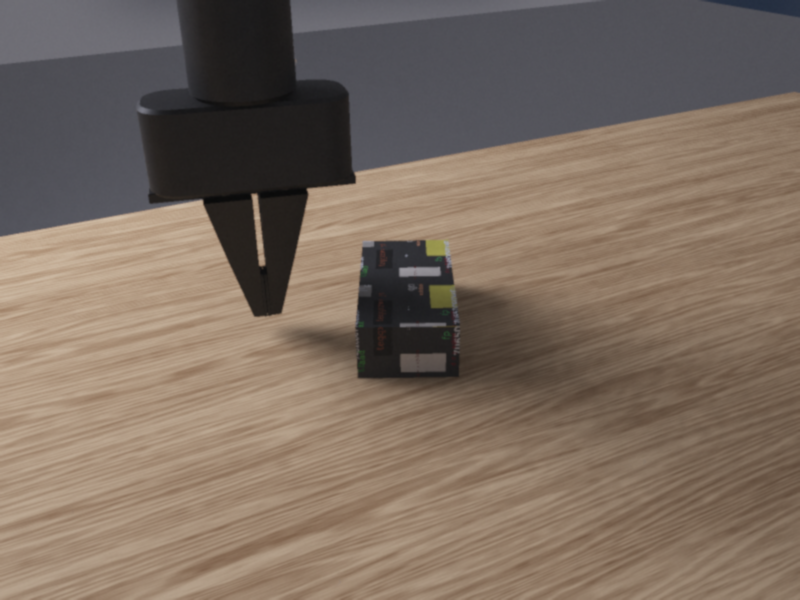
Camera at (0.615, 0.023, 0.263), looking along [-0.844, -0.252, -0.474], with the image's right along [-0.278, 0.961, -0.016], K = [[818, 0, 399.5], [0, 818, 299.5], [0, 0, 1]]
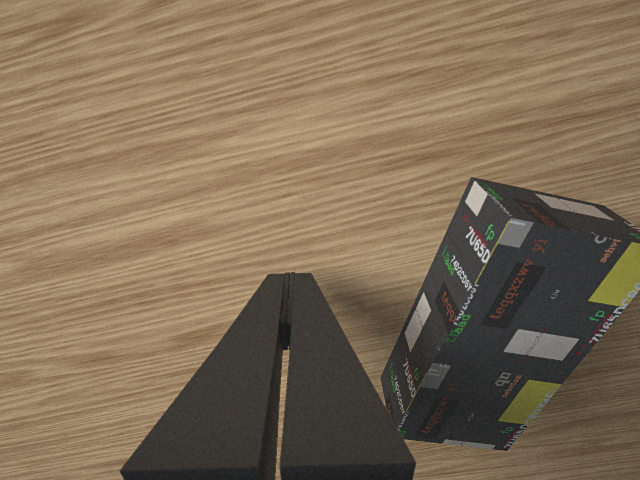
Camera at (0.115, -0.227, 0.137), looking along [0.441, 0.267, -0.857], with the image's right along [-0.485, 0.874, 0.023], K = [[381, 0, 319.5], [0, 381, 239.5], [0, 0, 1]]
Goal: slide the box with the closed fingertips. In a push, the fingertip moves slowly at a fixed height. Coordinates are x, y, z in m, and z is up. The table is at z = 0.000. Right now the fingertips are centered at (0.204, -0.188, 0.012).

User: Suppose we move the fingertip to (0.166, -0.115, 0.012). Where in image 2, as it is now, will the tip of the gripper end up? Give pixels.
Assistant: (486, 285)

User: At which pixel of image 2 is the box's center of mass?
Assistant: (491, 329)

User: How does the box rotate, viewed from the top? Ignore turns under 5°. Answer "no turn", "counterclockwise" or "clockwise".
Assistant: clockwise
